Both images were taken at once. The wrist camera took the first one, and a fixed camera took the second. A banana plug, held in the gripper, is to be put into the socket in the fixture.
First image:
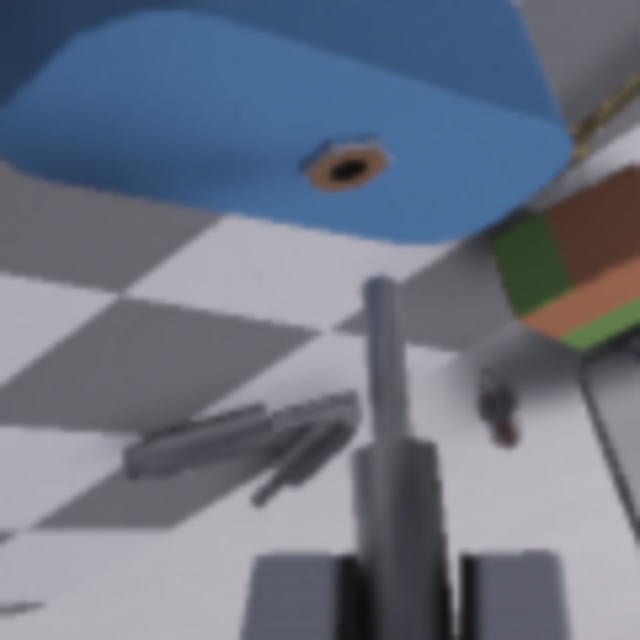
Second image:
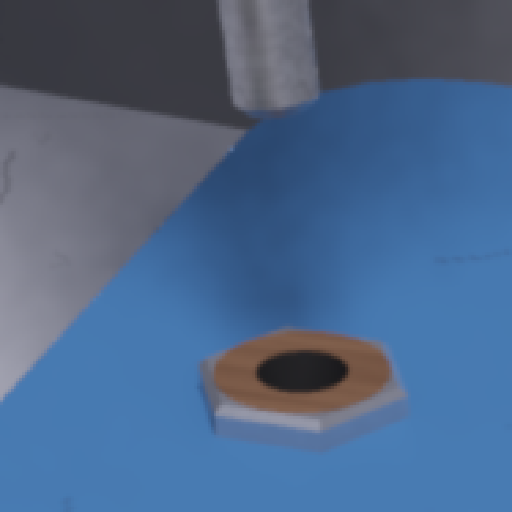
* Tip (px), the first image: (379, 280)
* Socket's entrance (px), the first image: (348, 170)
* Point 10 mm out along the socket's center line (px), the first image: (371, 249)
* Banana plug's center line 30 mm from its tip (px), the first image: (404, 581)
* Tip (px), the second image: (278, 109)
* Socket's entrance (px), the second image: (302, 372)
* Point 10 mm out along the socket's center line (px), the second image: (293, 177)
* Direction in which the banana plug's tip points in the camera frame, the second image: [0.10, 0.89, 0.44]
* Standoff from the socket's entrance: 13.4 mm
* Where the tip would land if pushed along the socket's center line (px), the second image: (290, 373)
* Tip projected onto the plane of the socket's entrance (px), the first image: (347, 173)
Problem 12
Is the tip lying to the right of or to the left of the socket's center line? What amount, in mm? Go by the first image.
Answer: Left, 0.1 mm
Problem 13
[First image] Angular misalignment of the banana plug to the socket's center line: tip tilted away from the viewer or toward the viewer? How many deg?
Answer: Toward, 1°
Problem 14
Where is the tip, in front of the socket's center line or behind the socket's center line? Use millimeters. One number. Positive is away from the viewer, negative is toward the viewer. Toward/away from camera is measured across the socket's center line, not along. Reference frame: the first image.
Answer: +0.5
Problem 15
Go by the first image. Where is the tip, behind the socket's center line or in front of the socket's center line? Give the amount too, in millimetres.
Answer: Behind, 0.5 mm
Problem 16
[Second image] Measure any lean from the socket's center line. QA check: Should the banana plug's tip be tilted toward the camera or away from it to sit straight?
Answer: The tip should be tilted 9° away from the camera.
